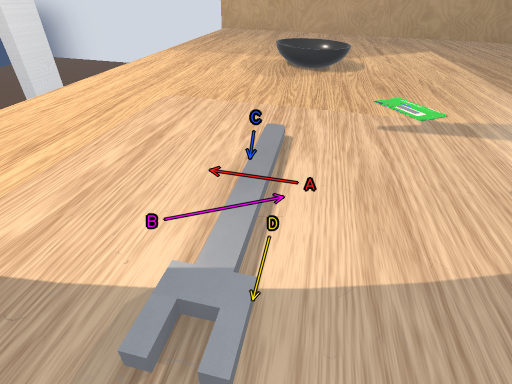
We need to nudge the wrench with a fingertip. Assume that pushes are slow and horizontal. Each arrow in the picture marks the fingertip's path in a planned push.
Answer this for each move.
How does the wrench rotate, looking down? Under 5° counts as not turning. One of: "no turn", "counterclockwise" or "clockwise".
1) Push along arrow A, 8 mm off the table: counterclockwise
